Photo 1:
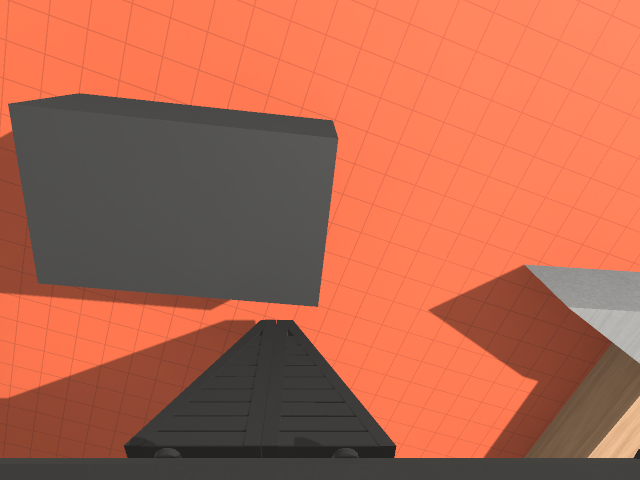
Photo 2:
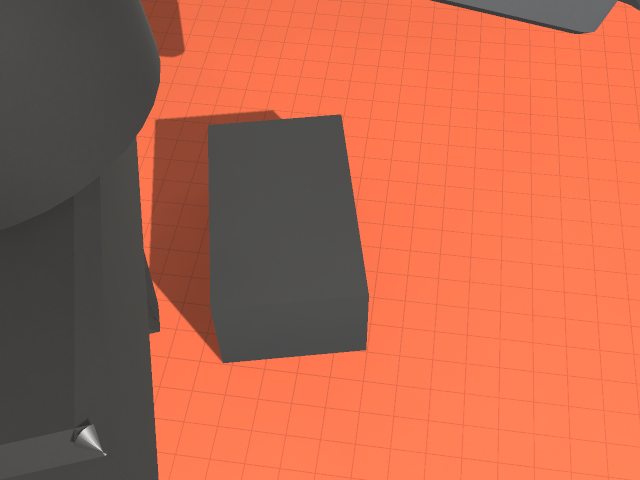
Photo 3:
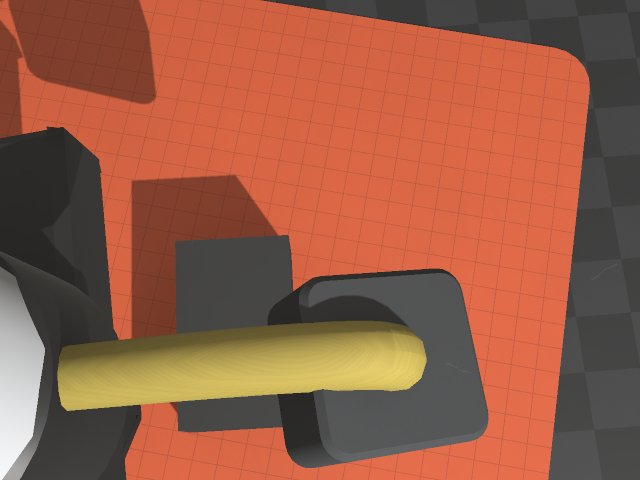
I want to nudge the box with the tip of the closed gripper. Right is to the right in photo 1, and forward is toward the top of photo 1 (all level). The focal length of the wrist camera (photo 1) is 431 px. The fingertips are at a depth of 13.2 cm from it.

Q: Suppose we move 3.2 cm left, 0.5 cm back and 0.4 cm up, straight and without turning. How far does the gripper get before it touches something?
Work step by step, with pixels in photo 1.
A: Path of the gripper's tip: (277, 342) to (172, 365)
Height above the table: 1.0 cm to 1.4 cm
Nothing is in the way.
Answer: All the way
